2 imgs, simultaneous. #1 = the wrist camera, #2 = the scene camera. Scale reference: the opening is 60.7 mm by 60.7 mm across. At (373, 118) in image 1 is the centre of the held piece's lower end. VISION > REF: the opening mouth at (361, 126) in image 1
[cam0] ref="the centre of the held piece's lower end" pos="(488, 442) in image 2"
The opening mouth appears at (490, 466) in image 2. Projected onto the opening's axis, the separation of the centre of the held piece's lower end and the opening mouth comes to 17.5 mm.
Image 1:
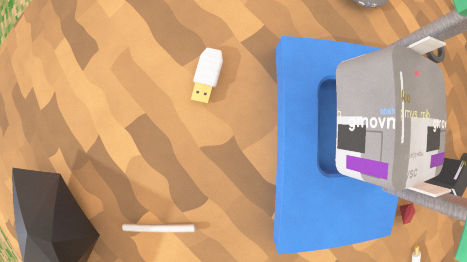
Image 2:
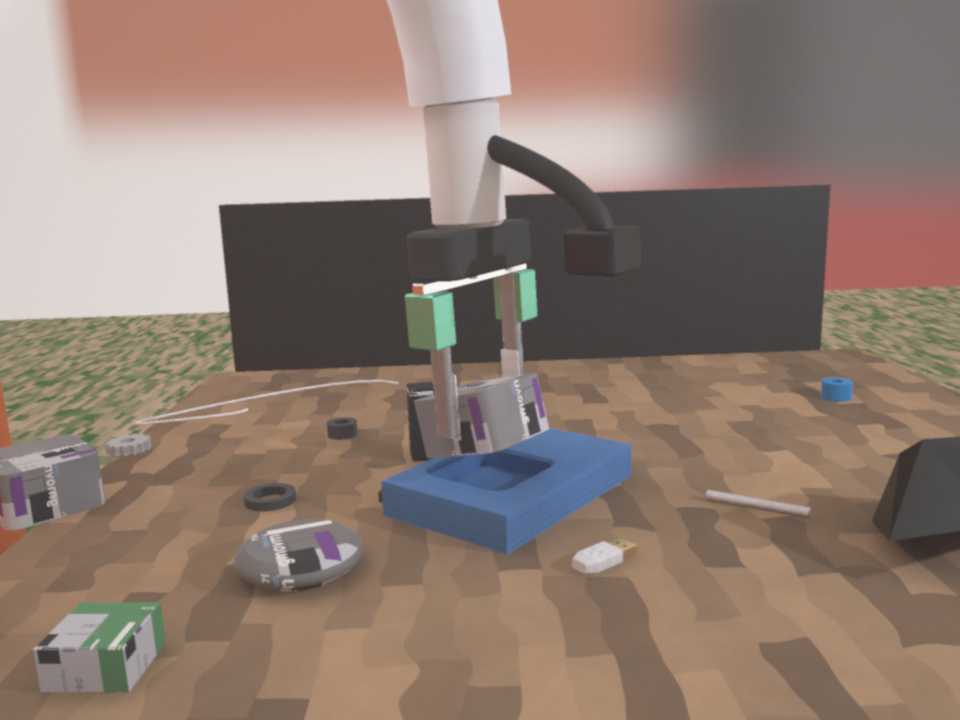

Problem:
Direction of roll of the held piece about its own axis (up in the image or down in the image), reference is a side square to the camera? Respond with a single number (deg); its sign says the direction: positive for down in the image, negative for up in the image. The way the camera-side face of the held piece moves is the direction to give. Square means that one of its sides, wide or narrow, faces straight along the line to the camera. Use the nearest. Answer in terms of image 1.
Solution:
-1
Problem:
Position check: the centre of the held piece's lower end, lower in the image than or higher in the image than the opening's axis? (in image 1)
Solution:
Higher
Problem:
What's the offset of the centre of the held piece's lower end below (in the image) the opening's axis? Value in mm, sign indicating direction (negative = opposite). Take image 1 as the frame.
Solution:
-5
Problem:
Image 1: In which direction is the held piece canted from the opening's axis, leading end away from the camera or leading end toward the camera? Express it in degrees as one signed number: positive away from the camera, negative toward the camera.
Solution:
-15
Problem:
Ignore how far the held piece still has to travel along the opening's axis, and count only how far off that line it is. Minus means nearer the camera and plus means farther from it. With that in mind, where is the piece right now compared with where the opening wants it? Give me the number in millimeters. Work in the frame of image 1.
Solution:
-3 mm
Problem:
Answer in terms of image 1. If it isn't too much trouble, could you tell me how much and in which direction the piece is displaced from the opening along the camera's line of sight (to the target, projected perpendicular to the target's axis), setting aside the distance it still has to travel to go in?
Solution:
3 mm toward the camera
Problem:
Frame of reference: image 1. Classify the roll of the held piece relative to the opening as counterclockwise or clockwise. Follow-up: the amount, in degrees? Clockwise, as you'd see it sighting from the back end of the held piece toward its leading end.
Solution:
0 deg
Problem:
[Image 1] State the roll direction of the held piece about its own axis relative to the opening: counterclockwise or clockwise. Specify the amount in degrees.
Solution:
0 deg
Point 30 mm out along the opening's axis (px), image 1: (390, 127)
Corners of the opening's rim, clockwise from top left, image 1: (319, 77), (393, 84), (392, 169), (319, 175)
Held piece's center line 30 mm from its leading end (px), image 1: (417, 118)
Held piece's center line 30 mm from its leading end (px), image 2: (477, 395)
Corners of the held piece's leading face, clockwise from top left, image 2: (421, 458), (481, 434), (554, 427), (496, 452)
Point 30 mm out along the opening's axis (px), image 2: (488, 420)
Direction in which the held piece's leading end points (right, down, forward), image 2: [0.22, 0.97, 0.05]
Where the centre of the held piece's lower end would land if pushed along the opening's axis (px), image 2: (489, 469)
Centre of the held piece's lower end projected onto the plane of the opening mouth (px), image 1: (358, 119)
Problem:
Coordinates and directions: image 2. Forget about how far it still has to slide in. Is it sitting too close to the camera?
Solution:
Yes
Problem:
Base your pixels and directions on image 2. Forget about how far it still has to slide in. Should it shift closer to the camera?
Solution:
No
